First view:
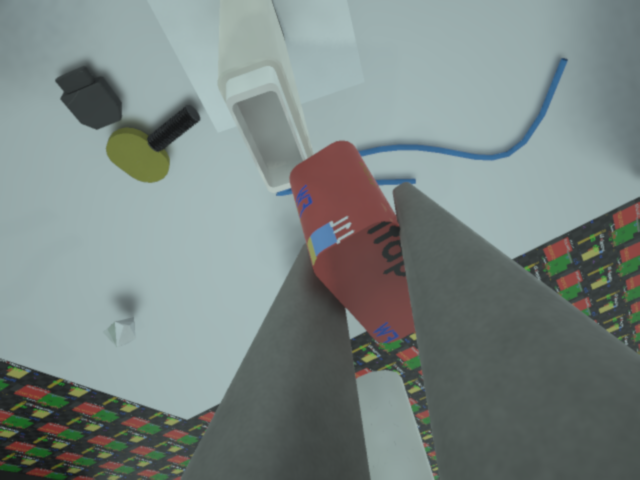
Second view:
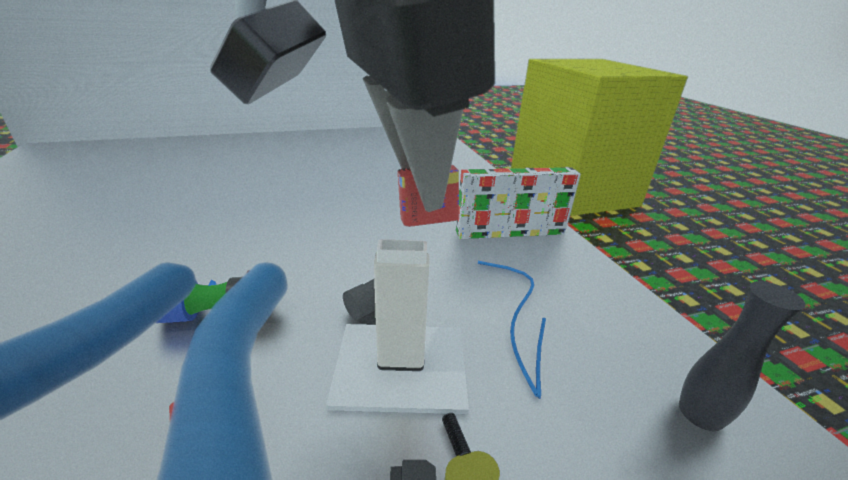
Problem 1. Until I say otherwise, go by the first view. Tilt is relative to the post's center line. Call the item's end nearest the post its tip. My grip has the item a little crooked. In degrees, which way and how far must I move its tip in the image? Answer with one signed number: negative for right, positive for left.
-3°
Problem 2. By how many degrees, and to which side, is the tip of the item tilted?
3° to the left
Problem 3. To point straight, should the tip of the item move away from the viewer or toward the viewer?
toward
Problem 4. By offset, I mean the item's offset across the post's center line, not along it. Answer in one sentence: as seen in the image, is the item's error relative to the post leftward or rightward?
Its error is rightward.
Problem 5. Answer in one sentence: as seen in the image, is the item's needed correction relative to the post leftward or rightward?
Its needed correction is leftward.
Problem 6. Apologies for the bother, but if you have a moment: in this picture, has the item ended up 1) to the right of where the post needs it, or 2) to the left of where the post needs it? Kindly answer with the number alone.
1
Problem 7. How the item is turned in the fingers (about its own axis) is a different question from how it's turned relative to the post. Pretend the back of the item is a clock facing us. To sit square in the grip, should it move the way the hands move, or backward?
It should move backward, 8°.
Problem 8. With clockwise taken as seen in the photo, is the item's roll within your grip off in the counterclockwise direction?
No
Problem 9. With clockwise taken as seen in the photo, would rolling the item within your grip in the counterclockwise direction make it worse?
No
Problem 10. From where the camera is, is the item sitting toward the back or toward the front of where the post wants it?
back
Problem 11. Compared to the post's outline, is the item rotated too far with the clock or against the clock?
against
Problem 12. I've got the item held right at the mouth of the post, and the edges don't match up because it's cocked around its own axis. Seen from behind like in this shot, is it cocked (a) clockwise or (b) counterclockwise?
b
